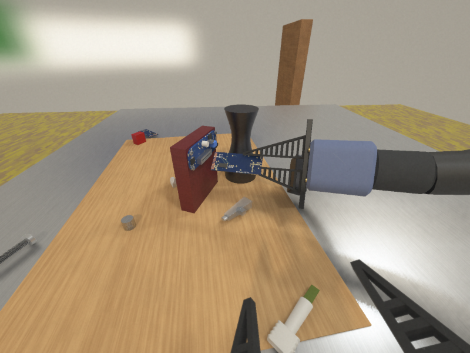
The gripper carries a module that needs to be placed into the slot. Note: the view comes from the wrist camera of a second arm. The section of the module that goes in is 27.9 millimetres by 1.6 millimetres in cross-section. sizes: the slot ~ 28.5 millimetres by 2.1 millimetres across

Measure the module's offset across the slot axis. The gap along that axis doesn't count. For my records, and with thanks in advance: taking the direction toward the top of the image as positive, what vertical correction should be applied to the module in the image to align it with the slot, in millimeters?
+5 mm
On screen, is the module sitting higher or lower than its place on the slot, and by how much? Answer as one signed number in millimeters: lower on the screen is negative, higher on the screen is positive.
-5 mm
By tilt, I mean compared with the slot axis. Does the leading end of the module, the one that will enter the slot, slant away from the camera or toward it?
toward
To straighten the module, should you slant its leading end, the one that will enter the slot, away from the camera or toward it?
away
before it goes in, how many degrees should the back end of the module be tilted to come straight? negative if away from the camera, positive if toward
+5.8°
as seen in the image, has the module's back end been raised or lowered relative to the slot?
it's been raised.
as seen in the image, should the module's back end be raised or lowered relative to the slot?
it should be lowered.
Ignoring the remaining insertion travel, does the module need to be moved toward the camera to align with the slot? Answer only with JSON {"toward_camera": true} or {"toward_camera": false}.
{"toward_camera": false}
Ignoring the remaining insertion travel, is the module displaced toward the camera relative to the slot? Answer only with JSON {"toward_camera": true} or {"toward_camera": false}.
{"toward_camera": true}
